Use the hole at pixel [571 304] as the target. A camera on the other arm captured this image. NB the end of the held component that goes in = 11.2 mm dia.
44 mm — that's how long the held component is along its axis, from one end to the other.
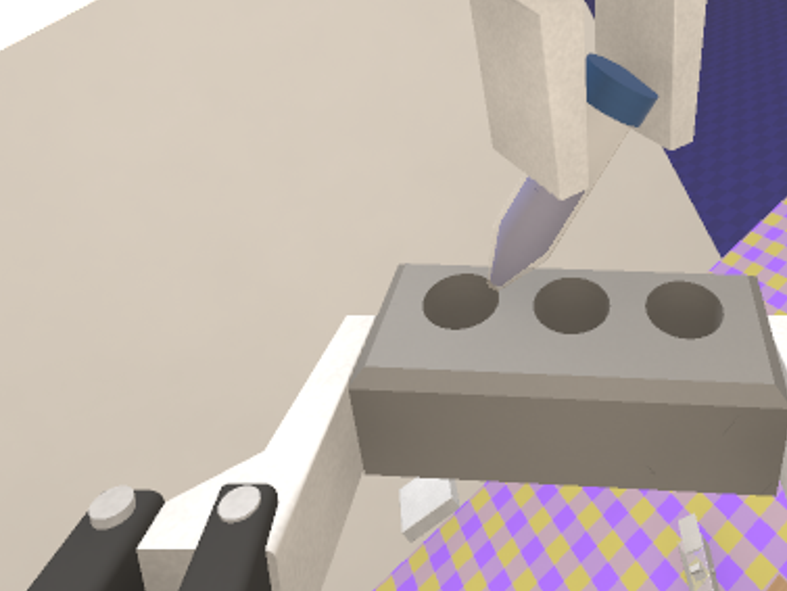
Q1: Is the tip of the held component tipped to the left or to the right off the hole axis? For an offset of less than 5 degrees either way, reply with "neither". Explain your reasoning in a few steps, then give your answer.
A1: Tip at [493, 285]
30 mm back along its center line: [580, 145]
If it were straight, that would be at [483, 137]
The difference has a component of 97.0 px to the right
At about 6.22 px/mm, that's 97.0 / 6.22 = 15.6 mm
Its back end leans asin(15.6 / 30) = 31° that way, so its tip points to the left
=> Left

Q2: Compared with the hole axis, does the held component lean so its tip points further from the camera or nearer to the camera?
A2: Nearer

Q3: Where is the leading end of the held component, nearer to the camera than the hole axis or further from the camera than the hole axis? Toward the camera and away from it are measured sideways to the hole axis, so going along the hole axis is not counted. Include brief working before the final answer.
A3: Tip at [493, 285], hole at [571, 304]
Gap along the axis ≈ 0.9 mm
Pushed straight in, it lands at [494, 289]
Its miss has a component of 20.3 px further from the camera
Scale that way ≈ 4.21 px/mm
Offset = 20.3 / 4.21 = 4.8 mm
=> Further

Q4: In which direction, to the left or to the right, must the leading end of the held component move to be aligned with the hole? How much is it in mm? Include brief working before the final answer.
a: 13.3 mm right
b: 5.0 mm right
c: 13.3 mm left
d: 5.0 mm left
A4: Tip at [493, 285], hole at [571, 304]
Gap along the axis ≈ 0.9 mm
Pushed straight in, it lands at [494, 289]
Its miss has a component of 76.8 px to the left
Scale that way ≈ 5.79 px/mm
Offset = 76.8 / 5.79 = 13.3 mm
=> a
